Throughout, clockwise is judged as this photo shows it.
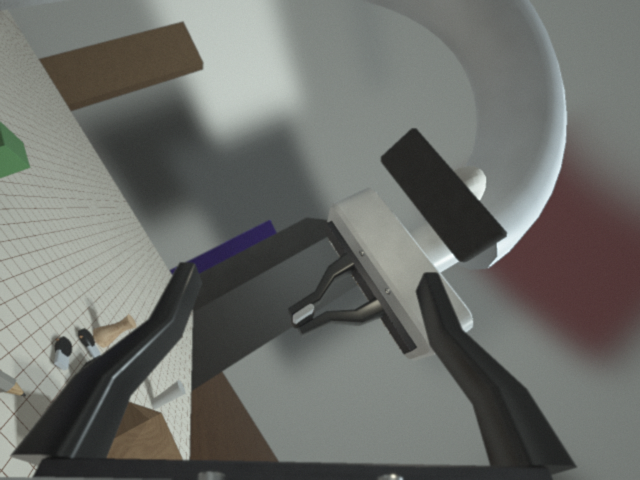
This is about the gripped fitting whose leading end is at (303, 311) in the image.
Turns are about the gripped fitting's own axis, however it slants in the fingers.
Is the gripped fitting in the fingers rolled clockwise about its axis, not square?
No
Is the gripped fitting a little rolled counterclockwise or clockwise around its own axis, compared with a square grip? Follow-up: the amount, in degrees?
Counterclockwise, 4°
